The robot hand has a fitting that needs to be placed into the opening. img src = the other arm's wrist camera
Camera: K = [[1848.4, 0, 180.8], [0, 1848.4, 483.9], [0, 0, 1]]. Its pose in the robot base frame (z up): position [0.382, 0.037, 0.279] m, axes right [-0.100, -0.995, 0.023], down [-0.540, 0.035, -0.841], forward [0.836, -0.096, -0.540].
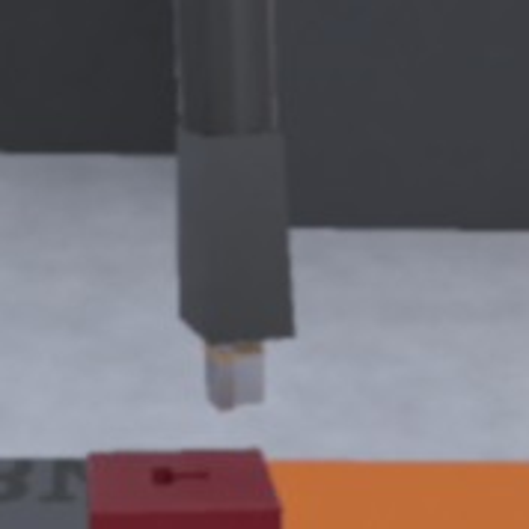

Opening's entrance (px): (180, 475)
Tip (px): (237, 403)
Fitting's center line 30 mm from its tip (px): (224, 33)
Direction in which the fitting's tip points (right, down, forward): [0.04, 0.95, 0.30]
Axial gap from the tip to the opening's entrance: 4 mm
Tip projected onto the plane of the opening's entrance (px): (237, 447)
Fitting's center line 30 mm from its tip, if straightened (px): (240, 34)

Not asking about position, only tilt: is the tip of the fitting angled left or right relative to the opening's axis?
Right

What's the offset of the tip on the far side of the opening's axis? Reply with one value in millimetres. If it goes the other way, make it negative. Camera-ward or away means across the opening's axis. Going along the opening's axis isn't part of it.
8

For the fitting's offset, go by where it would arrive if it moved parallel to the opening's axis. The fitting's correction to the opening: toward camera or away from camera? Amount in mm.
Toward camera, 8 mm.

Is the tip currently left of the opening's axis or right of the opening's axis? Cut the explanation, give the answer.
Right

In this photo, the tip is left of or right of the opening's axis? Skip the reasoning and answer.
Right

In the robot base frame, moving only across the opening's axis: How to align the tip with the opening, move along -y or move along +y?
+y

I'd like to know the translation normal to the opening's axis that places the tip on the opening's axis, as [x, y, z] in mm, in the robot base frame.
[-6.8, 5.6, 1.7]

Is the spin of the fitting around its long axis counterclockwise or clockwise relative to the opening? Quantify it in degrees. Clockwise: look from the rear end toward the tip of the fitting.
Counterclockwise, 9°

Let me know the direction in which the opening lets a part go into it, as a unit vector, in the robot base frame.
[-0.25, 0.00, -0.97]

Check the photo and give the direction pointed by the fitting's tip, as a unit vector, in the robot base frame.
[-0.27, -0.04, -0.96]
